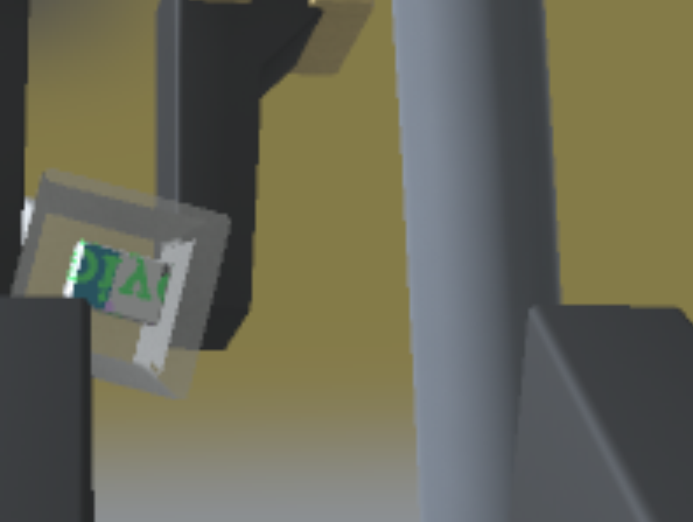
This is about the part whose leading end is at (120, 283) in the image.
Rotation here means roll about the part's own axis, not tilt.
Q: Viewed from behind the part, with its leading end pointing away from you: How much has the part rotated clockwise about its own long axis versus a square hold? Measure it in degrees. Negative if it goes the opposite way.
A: -12
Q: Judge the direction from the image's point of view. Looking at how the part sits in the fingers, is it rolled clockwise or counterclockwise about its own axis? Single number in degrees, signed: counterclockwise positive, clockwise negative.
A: -12
